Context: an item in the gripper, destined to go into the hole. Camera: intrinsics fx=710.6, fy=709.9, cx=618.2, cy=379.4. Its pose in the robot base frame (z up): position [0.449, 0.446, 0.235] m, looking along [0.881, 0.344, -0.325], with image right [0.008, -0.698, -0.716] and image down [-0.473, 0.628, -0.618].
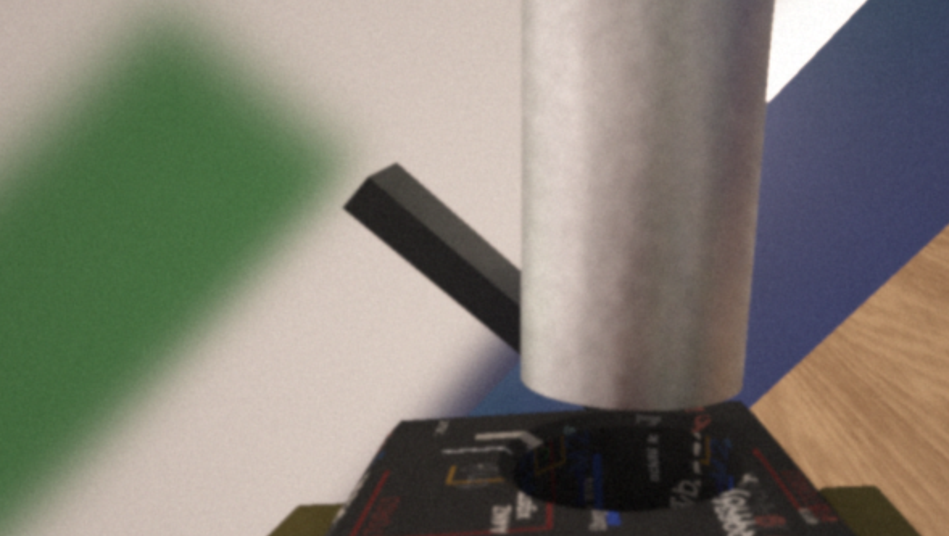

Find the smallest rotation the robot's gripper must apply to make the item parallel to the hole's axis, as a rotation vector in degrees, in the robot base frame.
[-4, -1, 0]
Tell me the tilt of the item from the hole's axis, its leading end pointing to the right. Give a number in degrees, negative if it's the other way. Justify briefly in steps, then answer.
Leading end at (631, 376)
30 mm back along its center line: (640, 161)
If it were straight, that would be at (625, 161)
The difference has a component of 15.2 px to the right
At about 7.47 px/mm, that's 15.2 / 7.47 = 2.0 mm
Its back end leans asin(2.0 / 30) = 4° that way, so its leading end points to the left
Final answer: -4
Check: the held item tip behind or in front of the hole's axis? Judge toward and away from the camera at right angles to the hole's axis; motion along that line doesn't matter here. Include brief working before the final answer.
Leading end at (631, 376), hole at (628, 452)
Gap along the axis ≈ 10.0 mm
Pushed straight in, it lands at (633, 440)
Its miss has a component of 11.5 px away from the viewer
Scale that way ≈ 2.55 px/mm
Offset = 11.5 / 2.55 = 4.5 mm
Final answer: Behind
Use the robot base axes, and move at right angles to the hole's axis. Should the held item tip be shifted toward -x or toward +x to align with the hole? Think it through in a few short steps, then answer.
Move to the right ≈ -0.8 mm, along [0.01, -0.72, -0.69]
Move away from the viewer ≈ -4.5 mm, along [0.98, 0.15, -0.14]
x: -0.8 × 0.01 + -4.5 × 0.98 = -4.4 mm
Final answer: -x
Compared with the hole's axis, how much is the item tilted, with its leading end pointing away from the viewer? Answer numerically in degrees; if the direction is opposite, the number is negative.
-1
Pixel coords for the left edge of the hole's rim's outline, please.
(513, 455)
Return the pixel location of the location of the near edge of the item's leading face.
(633, 410)
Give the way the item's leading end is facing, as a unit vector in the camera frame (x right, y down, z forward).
[-0.04, 0.96, 0.26]
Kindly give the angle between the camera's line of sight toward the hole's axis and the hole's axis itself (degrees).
68
